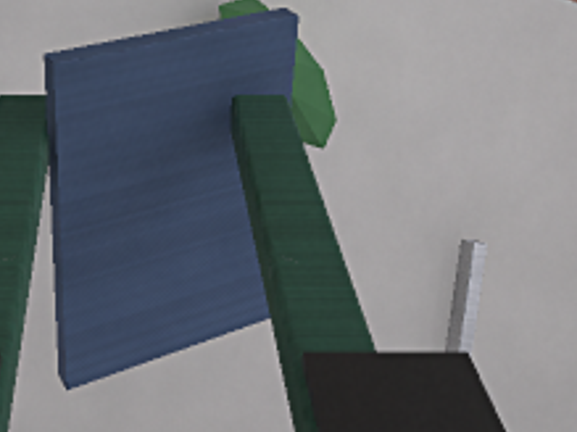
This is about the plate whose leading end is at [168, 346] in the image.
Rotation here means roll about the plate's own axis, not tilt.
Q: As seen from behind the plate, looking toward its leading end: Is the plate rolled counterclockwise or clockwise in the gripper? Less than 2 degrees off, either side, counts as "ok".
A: counterclockwise
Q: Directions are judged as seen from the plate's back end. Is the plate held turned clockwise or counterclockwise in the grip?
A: counterclockwise
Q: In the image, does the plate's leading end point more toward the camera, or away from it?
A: away
